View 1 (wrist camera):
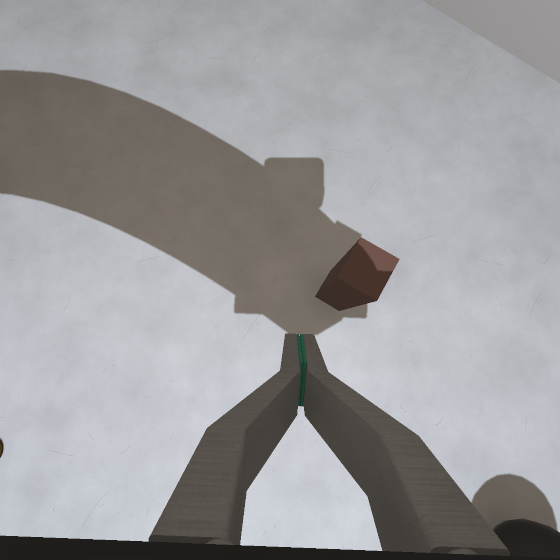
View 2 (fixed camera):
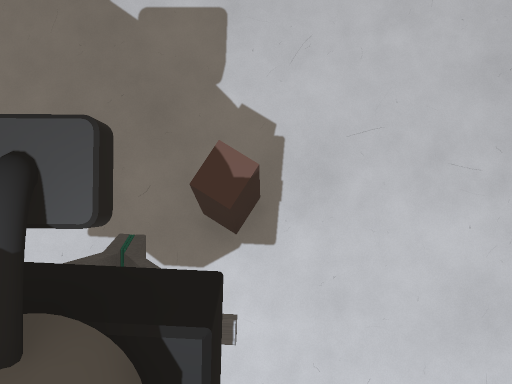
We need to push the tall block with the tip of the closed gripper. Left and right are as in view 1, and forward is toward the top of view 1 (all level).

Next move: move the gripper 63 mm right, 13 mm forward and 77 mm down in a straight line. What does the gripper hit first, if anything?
Nothing
